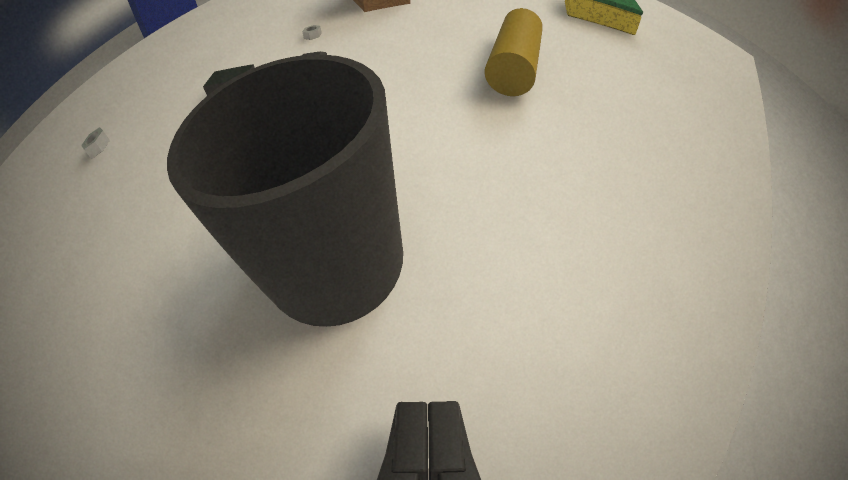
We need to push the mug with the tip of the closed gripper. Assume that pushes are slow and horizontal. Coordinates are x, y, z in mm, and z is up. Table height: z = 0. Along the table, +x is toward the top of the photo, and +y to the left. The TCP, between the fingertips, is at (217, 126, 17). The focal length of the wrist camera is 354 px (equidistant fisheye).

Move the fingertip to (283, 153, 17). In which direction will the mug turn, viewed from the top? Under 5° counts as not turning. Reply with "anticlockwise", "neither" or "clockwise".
anticlockwise

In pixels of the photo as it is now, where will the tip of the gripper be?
(362, 249)

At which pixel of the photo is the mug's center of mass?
(311, 197)

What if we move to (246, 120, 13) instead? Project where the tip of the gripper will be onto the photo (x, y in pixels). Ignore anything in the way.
(441, 339)

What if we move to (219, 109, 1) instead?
(471, 411)

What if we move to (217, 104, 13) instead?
(488, 414)
